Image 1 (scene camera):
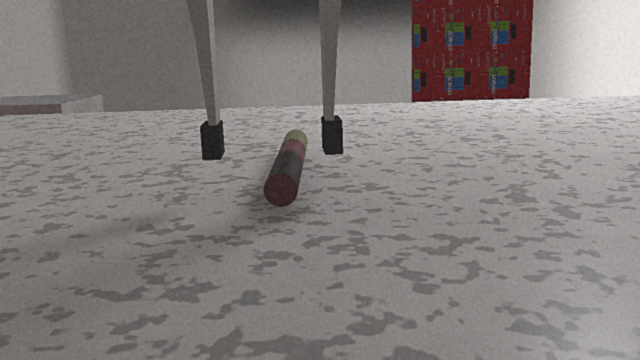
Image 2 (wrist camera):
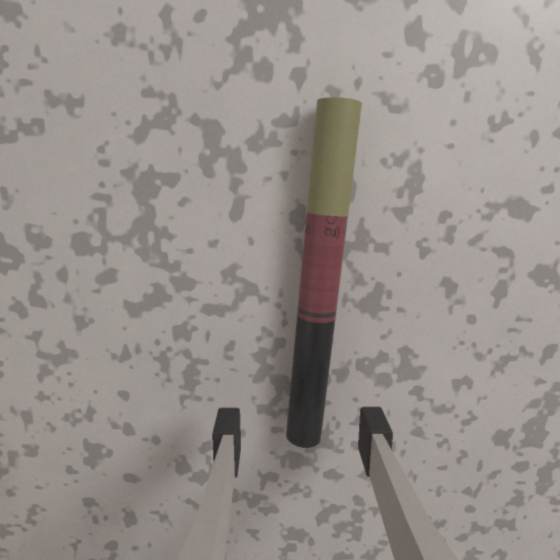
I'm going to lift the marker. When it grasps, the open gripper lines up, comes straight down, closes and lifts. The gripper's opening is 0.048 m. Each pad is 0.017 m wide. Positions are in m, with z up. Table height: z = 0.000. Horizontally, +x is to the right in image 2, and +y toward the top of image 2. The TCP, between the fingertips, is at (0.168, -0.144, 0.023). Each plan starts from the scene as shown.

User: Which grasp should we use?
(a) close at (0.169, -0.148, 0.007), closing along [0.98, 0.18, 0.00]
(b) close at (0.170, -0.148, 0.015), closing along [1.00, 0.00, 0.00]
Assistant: (a)
